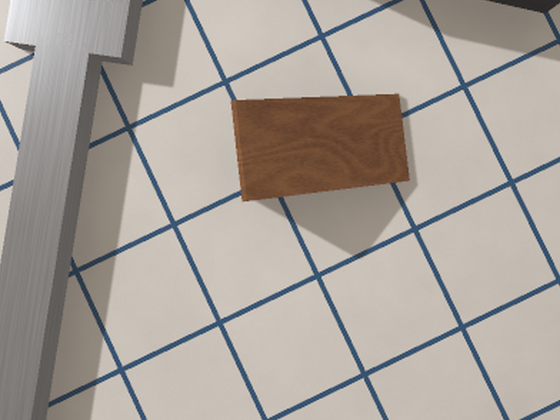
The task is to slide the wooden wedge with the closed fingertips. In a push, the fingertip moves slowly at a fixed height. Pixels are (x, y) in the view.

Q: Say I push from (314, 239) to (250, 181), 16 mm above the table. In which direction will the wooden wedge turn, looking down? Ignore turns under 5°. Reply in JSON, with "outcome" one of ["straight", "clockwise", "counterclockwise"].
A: {"outcome": "clockwise"}
